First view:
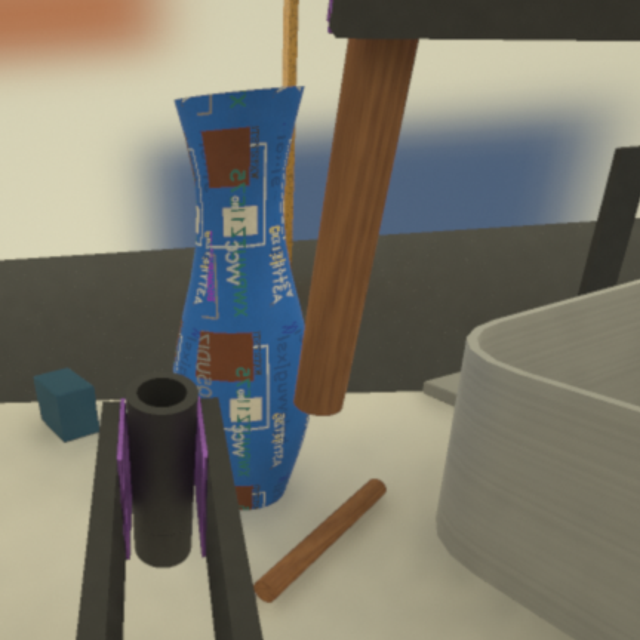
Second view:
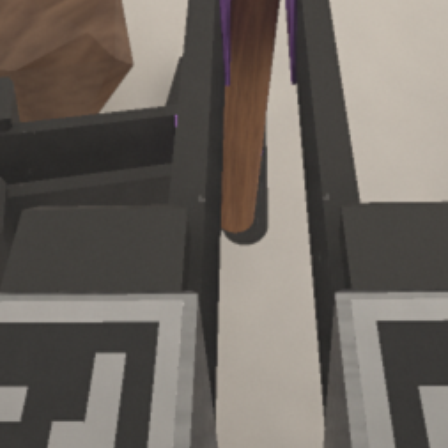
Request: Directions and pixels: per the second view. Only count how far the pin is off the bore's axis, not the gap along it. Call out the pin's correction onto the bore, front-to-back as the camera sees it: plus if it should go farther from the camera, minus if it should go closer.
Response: +24.3 mm
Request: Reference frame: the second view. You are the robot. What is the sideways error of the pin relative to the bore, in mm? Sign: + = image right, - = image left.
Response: -2.1 mm
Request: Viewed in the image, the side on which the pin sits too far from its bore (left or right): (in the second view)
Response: Left
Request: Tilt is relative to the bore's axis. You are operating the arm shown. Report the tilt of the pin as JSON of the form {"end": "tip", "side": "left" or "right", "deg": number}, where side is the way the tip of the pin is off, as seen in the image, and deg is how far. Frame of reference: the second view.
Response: {"end": "tip", "side": "left", "deg": 5.7}
